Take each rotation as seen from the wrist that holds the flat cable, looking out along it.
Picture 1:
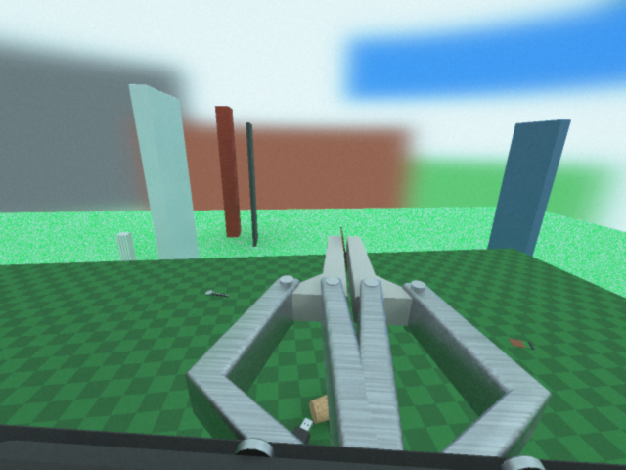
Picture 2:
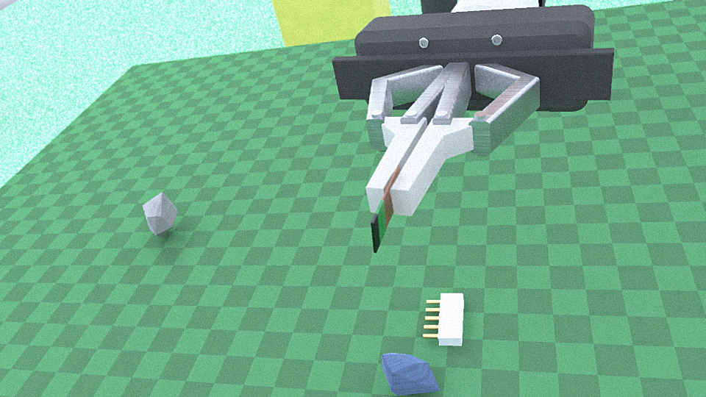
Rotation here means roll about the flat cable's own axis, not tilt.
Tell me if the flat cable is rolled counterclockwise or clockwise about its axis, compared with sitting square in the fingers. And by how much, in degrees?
Counterclockwise, 10°

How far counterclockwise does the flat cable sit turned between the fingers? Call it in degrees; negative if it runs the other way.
10

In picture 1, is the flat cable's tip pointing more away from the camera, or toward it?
Away
